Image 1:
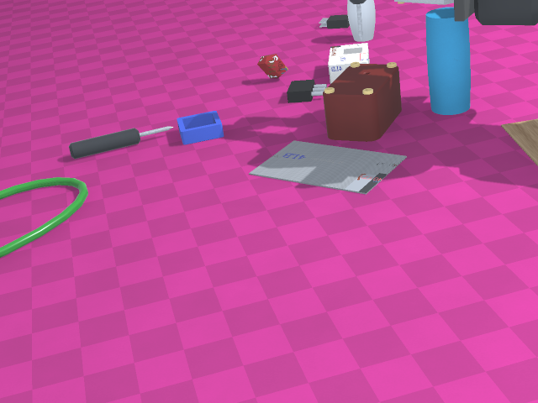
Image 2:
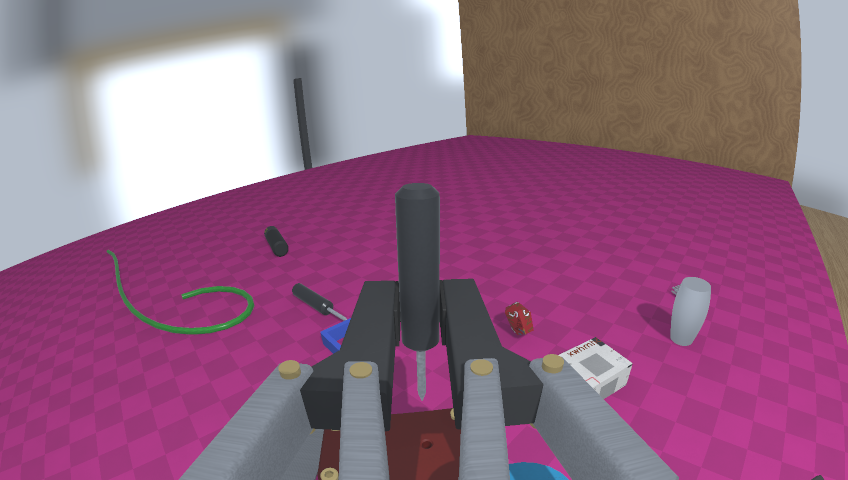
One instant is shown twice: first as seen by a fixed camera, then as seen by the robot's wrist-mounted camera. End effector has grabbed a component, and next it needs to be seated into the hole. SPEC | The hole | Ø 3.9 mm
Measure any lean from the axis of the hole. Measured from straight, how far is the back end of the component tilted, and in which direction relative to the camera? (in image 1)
3°, away from the camera
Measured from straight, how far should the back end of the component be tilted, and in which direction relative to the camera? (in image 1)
3°, toward the camera
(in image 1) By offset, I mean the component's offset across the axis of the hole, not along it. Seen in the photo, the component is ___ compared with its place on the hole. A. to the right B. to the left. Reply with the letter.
B
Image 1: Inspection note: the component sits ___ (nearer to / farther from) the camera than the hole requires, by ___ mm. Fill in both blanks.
Farther from, 0.7 mm
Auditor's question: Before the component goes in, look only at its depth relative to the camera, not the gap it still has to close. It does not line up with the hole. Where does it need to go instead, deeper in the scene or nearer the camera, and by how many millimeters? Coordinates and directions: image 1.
Nearer the camera, 0.7 mm
